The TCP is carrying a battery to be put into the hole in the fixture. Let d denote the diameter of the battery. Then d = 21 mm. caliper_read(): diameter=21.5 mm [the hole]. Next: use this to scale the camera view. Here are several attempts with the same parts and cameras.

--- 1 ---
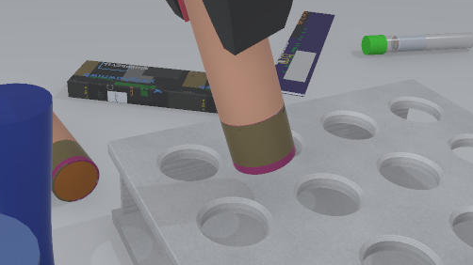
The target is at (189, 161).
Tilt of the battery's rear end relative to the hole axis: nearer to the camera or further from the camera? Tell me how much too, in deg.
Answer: Further, 2.1 deg

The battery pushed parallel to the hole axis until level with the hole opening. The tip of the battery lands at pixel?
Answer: (261, 190)

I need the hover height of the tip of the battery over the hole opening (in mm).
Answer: 13.5 mm

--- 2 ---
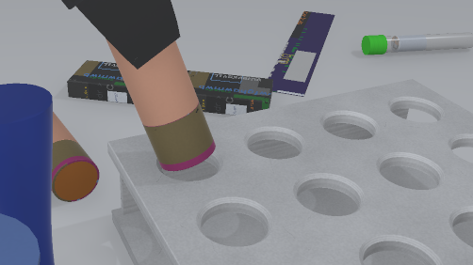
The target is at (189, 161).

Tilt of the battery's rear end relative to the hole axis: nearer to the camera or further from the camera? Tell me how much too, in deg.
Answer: Further, 6.6 deg

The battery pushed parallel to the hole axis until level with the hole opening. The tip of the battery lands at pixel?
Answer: (188, 164)

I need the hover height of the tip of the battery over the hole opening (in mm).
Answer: 3.8 mm

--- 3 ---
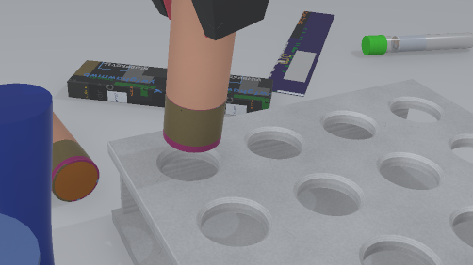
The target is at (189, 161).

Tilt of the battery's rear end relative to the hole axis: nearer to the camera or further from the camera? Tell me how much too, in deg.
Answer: Nearer, 5.6 deg

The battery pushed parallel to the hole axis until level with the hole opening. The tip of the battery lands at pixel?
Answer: (191, 157)

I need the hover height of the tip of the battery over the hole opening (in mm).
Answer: 9.6 mm

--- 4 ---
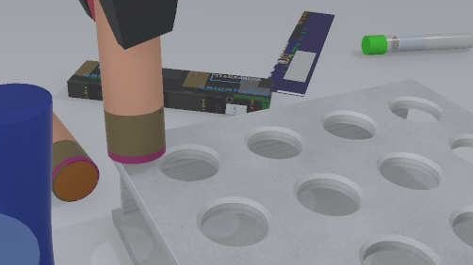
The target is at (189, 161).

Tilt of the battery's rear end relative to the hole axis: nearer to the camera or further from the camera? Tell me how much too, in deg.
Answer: Further, 7.6 deg

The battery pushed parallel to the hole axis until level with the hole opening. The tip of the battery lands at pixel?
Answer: (137, 157)

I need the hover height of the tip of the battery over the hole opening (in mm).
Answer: 2.7 mm

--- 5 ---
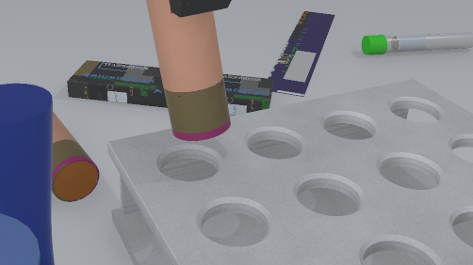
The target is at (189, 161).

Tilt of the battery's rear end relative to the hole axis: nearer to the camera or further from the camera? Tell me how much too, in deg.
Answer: Further, 6.2 deg

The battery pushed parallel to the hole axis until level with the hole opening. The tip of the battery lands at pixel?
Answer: (201, 158)

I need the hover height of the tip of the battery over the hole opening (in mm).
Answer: 13.0 mm

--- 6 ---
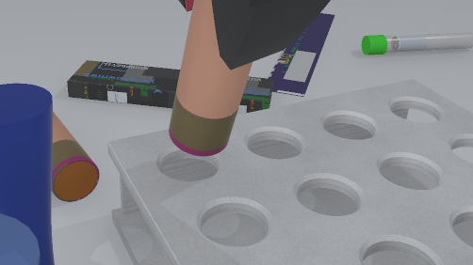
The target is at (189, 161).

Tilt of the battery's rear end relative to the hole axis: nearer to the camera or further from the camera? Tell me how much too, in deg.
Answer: Nearer, 15.5 deg

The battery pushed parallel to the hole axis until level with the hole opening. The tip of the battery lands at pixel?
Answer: (198, 169)

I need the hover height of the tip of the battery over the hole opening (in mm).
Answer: 14.7 mm

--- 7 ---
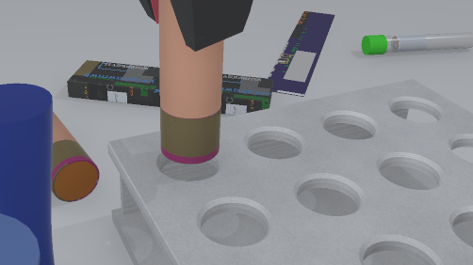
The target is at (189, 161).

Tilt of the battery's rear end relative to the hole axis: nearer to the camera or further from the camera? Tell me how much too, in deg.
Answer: 0.0 deg

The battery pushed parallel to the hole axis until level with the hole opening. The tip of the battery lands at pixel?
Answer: (189, 161)

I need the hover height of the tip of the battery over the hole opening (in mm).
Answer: 5.6 mm

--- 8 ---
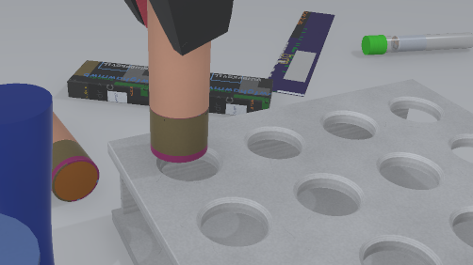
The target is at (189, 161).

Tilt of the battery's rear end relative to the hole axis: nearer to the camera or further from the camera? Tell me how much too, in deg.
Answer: 0.0 deg

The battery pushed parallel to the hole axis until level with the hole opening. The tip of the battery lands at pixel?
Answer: (179, 154)

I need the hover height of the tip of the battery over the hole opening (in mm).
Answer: 3.0 mm
